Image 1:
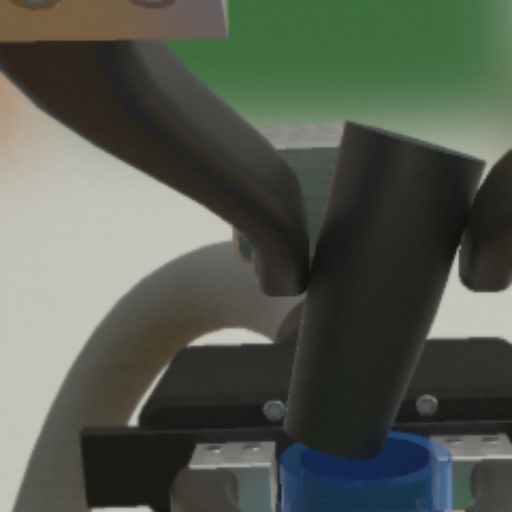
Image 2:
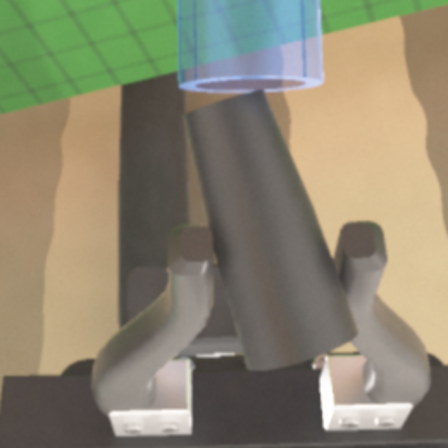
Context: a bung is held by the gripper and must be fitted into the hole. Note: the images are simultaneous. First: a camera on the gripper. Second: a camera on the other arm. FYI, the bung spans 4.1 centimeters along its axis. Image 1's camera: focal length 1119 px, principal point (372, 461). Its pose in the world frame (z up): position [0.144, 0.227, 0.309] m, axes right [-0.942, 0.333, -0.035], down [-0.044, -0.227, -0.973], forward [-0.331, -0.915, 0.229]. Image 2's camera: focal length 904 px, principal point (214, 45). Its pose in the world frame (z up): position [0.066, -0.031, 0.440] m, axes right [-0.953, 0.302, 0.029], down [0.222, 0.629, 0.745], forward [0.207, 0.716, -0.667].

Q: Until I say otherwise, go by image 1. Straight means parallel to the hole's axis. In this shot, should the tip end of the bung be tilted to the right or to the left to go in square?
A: It should be tilted to the right.

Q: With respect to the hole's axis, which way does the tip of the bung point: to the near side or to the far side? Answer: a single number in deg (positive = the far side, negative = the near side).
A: -1
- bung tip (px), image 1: (332, 438)
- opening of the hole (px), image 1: (365, 456)
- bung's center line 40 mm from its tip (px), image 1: (413, 151)
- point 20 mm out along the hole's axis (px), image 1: (363, 316)
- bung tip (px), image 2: (223, 103)
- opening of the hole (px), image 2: (250, 84)
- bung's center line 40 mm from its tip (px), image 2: (300, 340)
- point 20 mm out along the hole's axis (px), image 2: (254, 206)
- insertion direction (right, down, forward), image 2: [-0.02, -0.99, 0.15]
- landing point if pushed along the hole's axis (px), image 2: (223, 85)
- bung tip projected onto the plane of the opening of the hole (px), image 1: (333, 458)
